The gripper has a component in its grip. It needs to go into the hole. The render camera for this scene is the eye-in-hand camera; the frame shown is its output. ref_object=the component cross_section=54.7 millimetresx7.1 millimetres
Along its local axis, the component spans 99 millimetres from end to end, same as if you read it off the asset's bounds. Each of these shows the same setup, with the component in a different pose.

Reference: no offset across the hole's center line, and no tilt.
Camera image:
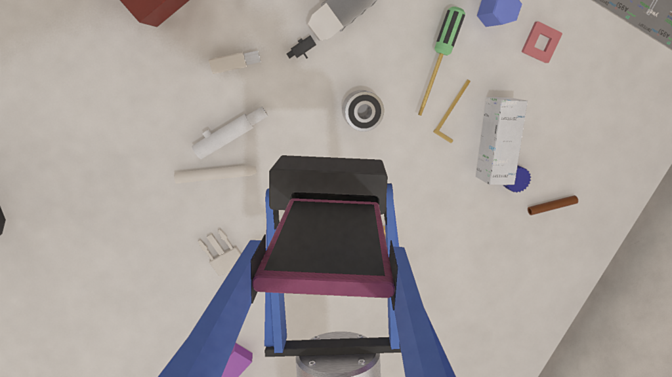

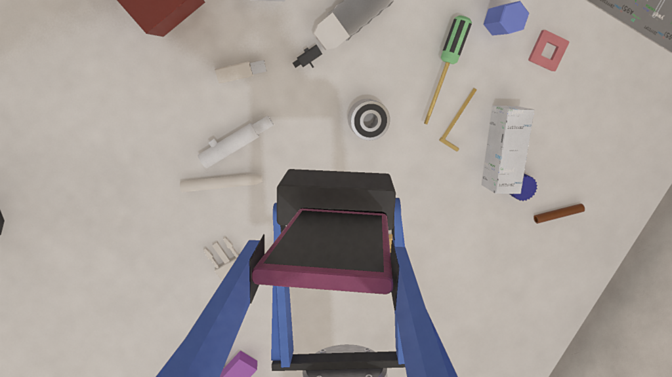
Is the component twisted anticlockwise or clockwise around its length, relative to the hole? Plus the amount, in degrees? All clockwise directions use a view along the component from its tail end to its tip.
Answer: 0.0°

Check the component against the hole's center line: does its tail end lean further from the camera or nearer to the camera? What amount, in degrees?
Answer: 5.1° nearer

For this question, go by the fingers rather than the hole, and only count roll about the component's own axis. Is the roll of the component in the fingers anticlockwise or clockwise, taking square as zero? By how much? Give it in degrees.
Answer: 0.2° clockwise
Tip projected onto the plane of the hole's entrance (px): [342, 212]
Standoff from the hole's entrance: 7.7 mm

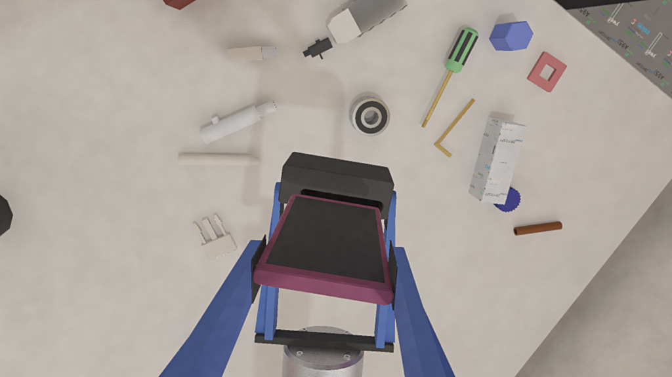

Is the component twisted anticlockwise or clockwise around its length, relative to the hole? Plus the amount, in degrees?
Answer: 0.2° clockwise

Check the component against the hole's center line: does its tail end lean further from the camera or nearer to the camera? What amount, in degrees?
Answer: 0.0°

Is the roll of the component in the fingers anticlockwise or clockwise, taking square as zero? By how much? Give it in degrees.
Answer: 7.2° clockwise
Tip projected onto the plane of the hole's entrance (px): [336, 194]
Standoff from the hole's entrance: 23.2 mm

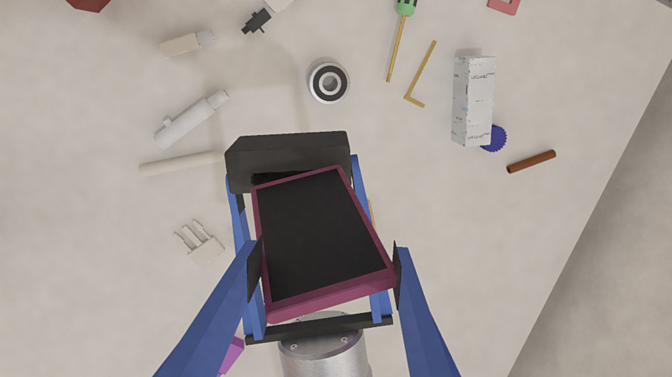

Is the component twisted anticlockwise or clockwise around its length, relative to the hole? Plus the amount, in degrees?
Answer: 8.4° anticlockwise

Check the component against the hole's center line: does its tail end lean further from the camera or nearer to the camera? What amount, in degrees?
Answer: 8.1° further

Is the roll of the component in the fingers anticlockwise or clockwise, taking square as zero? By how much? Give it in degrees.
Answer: 11.4° anticlockwise
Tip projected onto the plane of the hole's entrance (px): [297, 177]
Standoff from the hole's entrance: 5.5 mm

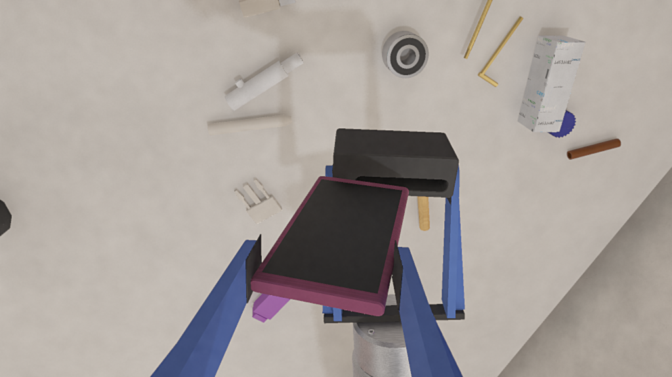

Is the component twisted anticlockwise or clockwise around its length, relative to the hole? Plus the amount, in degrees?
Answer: 0.2° clockwise

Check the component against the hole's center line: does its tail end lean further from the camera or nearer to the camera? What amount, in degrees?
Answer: 2.9° nearer

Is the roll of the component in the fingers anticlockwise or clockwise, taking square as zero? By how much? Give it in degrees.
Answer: 0.1° clockwise
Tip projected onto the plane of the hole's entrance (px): [362, 181]
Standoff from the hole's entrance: 6.2 mm

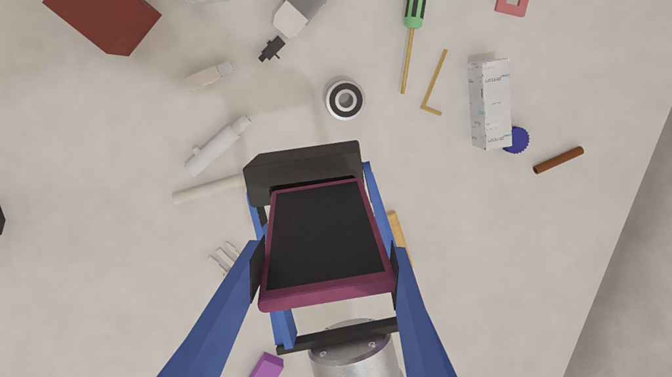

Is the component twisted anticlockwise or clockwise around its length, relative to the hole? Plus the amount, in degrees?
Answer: 0.7° clockwise

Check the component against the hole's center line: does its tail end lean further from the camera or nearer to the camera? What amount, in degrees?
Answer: 6.3° further

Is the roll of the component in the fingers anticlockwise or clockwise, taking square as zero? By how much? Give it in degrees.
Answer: 9.5° anticlockwise
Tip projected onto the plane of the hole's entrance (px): [318, 183]
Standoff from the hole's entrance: 12.2 mm

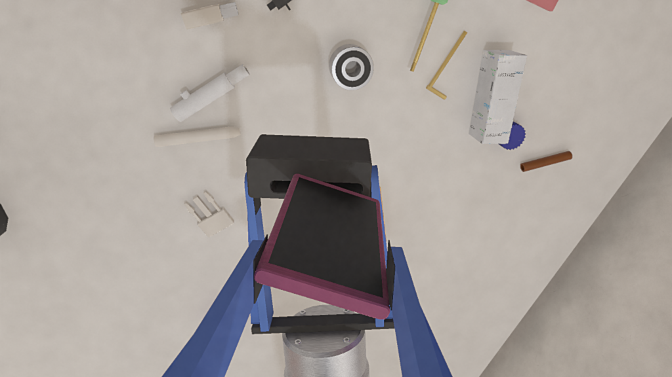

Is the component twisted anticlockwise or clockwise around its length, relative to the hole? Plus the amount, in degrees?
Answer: 16.5° clockwise

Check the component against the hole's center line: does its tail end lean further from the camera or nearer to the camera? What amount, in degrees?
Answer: 1.8° nearer

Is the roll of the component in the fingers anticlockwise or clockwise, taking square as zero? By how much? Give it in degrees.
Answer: 16.6° clockwise
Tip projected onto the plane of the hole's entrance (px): [336, 190]
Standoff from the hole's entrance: 1.2 mm

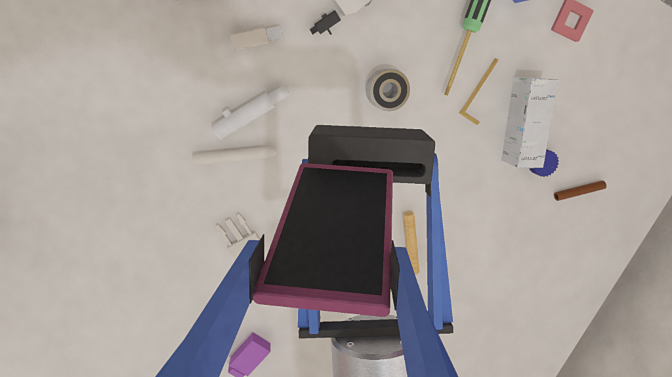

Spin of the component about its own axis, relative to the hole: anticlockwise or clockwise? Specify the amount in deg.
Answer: 0.0°

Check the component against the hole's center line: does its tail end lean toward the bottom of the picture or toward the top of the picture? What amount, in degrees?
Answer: 18.6° down

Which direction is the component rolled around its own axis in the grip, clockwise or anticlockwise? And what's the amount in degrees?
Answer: 0.7° anticlockwise
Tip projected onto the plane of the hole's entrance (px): [346, 169]

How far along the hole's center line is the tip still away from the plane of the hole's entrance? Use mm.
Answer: Can't tell exactly when looking along the axis: about 0 to 22 mm. A look from the side would help.
